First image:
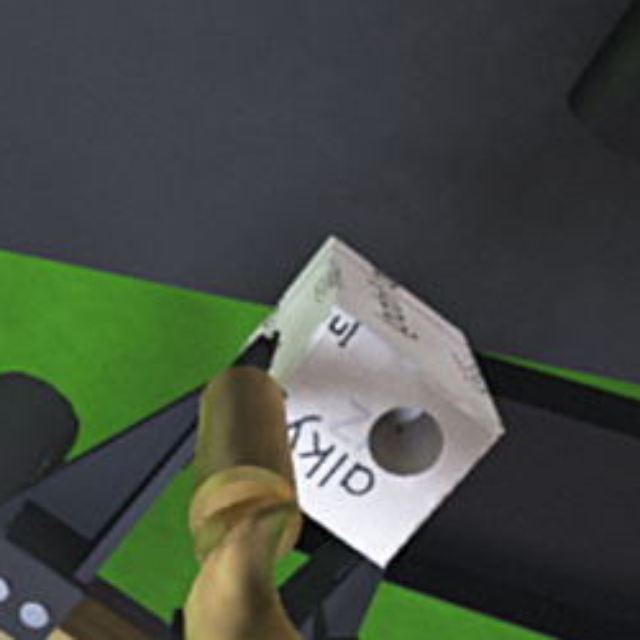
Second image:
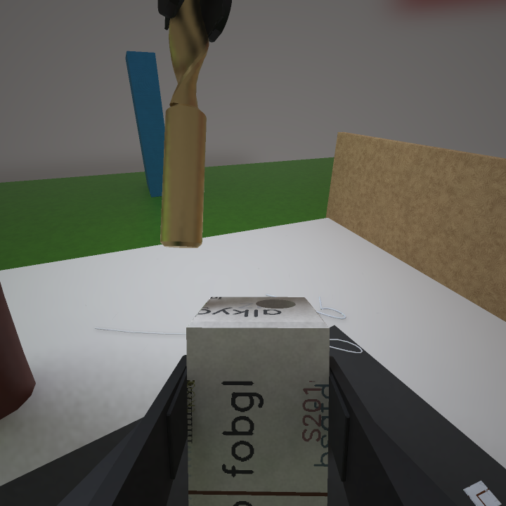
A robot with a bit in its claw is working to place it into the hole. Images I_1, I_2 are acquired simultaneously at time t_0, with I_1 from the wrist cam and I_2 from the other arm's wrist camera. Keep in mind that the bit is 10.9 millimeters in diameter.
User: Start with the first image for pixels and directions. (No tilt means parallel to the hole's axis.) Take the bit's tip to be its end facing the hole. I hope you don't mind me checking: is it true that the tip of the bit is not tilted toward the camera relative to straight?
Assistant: Yes
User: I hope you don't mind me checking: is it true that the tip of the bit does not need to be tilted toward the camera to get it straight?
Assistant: No
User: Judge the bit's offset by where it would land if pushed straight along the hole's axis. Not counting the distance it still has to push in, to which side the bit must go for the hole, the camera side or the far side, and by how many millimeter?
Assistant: To the far side, 12.9 mm.
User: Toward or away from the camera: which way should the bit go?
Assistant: Away from the camera
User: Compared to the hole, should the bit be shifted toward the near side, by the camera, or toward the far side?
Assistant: Toward the far side, 12.9 mm.
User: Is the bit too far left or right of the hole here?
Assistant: left
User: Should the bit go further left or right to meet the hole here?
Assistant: right
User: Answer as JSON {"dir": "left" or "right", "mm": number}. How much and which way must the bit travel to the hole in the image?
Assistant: {"dir": "right", "mm": 22.2}
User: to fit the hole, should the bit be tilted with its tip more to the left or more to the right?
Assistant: right
